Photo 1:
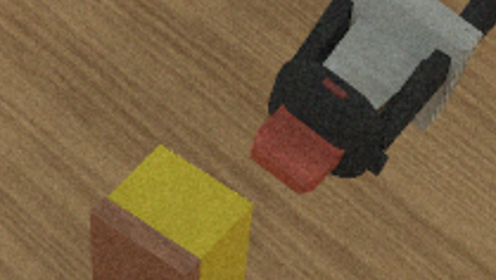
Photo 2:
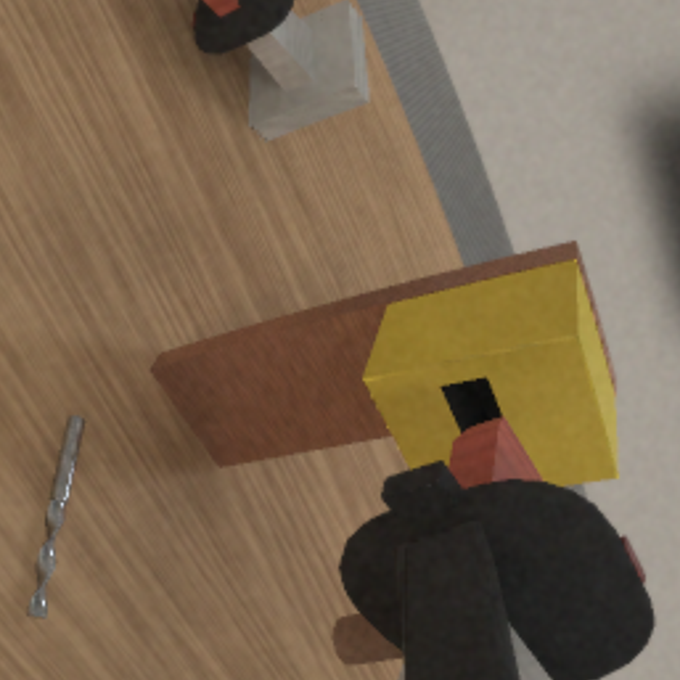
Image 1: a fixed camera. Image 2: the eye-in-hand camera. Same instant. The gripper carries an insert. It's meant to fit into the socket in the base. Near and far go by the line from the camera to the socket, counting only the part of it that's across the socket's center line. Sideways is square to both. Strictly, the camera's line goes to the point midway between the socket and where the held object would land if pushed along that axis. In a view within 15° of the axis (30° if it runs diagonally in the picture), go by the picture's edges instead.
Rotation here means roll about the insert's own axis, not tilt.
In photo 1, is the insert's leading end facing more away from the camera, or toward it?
toward
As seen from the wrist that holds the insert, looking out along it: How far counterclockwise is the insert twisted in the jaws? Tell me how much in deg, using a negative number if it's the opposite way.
9
